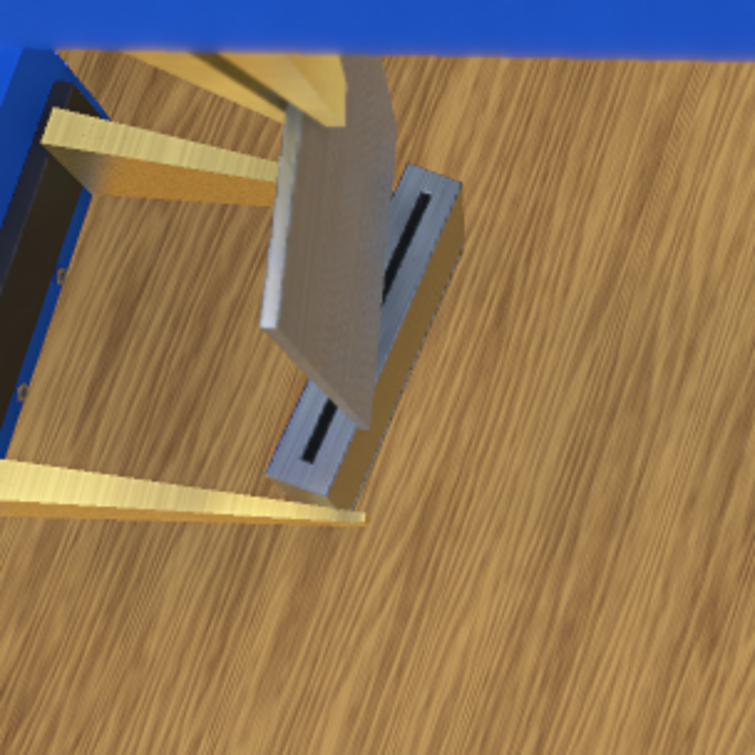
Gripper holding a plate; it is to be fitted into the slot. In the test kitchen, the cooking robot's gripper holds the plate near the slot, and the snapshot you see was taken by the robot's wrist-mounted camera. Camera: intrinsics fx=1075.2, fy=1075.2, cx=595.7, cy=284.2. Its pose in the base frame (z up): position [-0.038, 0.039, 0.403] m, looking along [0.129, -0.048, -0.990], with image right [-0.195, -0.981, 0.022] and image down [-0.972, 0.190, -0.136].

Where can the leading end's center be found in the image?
[379, 274]
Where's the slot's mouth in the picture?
[369, 319]
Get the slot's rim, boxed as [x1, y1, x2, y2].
[301, 192, 430, 460]
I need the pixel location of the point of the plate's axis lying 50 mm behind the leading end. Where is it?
[348, 197]
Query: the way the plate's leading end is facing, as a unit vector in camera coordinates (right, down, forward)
[-0.09, 0.26, 0.96]
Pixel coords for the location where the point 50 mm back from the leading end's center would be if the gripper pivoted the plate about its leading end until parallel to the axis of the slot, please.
[356, 178]
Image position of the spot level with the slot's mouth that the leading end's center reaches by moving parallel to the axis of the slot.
[384, 293]
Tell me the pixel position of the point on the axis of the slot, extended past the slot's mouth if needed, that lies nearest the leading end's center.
[363, 301]
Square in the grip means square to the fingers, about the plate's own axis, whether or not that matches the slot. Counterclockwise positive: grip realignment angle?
+2°
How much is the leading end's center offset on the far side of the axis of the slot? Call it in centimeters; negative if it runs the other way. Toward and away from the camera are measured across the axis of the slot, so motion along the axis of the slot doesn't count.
0.5
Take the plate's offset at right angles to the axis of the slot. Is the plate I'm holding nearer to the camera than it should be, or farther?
It's farther than it should be.
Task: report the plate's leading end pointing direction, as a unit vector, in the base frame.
[-0.11, 0.09, -0.99]
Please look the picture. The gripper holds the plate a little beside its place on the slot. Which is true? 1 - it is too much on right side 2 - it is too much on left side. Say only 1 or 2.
1
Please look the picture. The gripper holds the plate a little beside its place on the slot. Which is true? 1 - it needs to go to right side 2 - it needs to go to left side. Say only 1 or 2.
2
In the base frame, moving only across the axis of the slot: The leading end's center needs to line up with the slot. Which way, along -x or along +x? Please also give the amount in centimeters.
-x, 0.6 cm
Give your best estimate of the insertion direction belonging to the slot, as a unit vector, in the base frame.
[-0.17, 0.12, -0.98]
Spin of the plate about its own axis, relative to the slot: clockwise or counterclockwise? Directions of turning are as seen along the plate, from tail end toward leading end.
Counterclockwise
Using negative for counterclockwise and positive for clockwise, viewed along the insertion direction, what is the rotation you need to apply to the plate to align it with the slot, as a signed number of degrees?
+17°
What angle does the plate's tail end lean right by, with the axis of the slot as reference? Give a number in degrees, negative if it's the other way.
-2
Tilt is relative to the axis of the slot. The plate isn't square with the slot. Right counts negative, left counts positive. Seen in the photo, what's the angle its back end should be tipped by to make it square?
-2°
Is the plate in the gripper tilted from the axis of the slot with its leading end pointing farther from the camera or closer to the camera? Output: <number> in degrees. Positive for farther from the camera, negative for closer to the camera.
4
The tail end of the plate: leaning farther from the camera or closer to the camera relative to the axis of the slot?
Closer
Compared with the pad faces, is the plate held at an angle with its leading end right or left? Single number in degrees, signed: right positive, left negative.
-3
